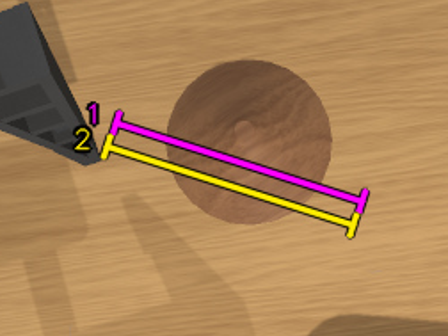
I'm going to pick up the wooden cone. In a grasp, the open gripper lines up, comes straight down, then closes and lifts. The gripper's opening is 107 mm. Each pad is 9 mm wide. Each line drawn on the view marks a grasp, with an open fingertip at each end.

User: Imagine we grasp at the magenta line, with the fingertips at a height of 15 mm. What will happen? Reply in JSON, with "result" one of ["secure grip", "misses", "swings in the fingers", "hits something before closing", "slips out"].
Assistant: {"result": "slips out"}
